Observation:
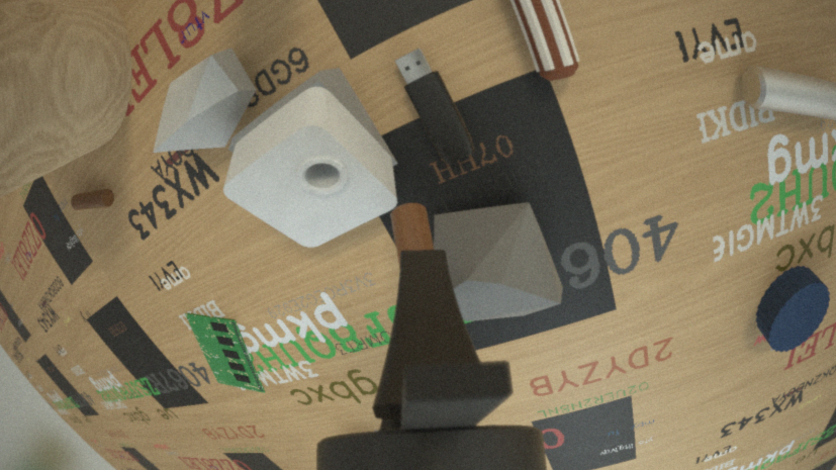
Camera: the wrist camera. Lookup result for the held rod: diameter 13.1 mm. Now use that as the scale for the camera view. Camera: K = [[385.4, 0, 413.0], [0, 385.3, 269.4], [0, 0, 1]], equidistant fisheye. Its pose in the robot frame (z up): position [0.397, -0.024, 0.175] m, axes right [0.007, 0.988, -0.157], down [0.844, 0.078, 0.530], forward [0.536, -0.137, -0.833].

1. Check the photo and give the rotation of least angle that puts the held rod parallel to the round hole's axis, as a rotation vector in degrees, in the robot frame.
[3, -13, 2]
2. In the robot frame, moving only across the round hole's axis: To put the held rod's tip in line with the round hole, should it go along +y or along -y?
-y
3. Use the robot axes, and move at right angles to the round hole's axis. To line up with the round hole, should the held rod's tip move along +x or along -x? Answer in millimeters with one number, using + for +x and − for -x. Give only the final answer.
-2.7
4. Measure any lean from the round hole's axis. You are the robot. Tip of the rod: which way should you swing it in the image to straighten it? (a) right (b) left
a
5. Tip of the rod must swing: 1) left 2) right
2
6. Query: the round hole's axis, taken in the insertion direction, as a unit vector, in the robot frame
[-0.45, -0.25, -0.86]
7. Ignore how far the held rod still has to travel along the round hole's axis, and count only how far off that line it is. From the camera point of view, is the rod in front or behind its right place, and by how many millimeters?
Behind, 2.6 mm
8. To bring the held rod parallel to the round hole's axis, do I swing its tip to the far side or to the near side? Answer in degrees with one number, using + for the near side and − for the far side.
-13
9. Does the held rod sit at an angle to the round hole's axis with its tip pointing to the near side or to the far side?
near side
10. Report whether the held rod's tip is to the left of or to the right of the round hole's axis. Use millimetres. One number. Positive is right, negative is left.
31.7
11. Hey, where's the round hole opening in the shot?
[322, 177]
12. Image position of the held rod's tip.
[407, 210]
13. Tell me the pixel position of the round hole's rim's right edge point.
[339, 176]
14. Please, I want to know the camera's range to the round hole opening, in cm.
15.2 cm
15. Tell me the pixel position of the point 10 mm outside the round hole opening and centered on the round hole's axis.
[321, 196]
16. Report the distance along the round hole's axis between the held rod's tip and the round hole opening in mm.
17.1 mm
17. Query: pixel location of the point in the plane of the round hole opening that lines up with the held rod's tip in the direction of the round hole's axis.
[403, 177]
